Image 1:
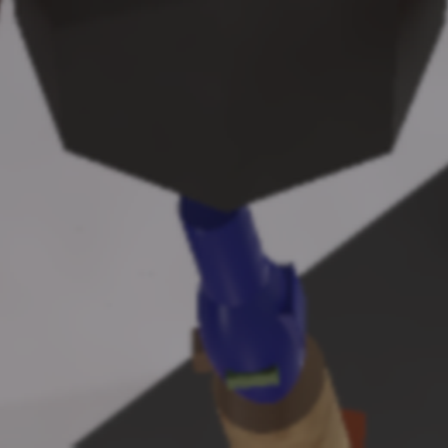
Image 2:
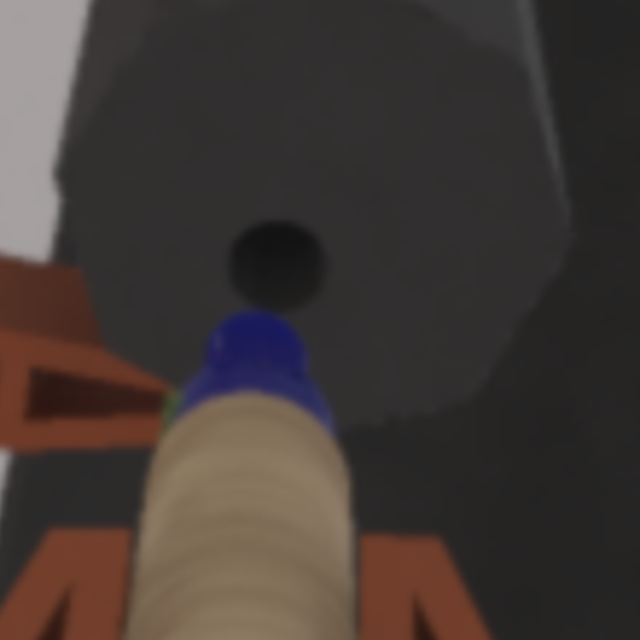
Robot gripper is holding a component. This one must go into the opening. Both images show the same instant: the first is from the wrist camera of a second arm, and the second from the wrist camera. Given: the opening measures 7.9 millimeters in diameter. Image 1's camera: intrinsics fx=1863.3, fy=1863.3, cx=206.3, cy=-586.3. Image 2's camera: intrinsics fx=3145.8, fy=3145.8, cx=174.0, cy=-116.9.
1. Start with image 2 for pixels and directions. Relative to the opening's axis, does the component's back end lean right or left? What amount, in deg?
0°
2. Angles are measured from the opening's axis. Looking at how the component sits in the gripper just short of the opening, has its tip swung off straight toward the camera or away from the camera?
Its tip has swung 11° away from the camera.
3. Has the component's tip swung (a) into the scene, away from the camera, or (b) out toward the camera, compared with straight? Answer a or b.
a
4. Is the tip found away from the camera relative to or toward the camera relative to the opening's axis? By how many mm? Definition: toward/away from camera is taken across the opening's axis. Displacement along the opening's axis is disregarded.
Toward, 2.8 mm
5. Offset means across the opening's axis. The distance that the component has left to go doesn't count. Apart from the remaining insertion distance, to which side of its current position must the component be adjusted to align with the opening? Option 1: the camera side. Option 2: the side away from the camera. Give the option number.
2
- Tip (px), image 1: (210, 200)
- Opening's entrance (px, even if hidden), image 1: (177, 41)
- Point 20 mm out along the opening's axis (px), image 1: (183, 178)
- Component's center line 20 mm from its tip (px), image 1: (250, 322)
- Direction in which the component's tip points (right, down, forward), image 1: [-0.21, -0.84, -0.50]
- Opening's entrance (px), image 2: (277, 266)
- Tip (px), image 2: (254, 357)
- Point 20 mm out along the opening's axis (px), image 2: (272, 386)
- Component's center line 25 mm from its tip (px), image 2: (249, 467)
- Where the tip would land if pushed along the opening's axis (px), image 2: (261, 232)
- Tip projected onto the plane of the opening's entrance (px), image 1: (205, 56)
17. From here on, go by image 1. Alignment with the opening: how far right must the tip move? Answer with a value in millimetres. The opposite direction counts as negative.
-2.5
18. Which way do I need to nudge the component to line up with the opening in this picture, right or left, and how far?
Left, 2.5 mm
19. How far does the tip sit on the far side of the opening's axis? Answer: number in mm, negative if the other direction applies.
-1.8
